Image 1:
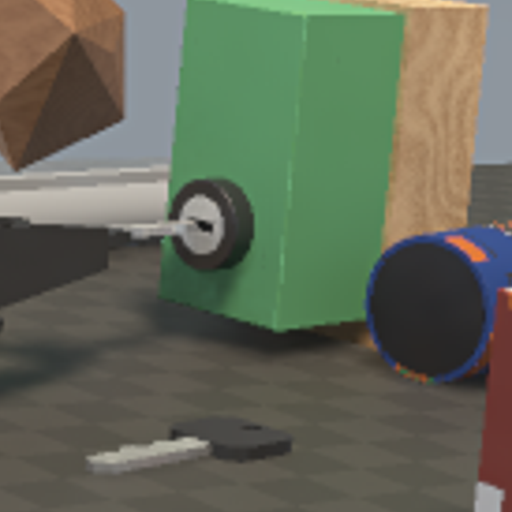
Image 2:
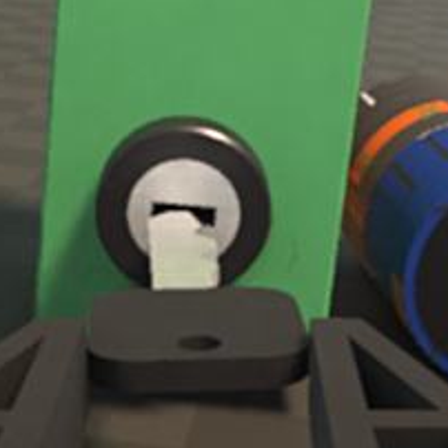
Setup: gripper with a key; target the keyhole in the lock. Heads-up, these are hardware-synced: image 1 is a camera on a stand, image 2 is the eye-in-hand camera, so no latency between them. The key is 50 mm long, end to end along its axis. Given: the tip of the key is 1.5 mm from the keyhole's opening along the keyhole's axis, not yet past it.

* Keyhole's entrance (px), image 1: [201, 225]
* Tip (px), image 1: [194, 226]
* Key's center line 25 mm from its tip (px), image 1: [122, 232]
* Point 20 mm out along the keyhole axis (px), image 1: [140, 230]
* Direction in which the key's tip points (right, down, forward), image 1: [0.63, 0.03, 0.78]
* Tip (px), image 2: [178, 219]
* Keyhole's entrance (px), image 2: [183, 214]
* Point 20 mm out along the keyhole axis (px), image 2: [183, 266]
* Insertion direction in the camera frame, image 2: [-0.03, -0.33, 0.94]
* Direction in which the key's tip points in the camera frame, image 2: [-0.07, -0.32, 0.94]
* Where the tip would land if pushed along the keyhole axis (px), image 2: [178, 216]
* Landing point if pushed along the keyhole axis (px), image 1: [199, 226]
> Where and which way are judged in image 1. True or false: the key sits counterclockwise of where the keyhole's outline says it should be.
True.
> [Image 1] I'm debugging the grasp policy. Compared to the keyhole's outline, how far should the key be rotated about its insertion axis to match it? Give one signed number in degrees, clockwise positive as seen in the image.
6°
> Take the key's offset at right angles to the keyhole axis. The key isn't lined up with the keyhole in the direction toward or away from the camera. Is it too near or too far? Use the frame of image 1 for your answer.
Too far
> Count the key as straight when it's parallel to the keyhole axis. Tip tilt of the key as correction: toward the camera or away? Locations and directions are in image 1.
As correction, the tip should be tilted 3° toward the camera.
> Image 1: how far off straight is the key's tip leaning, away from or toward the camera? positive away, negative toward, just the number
+3°
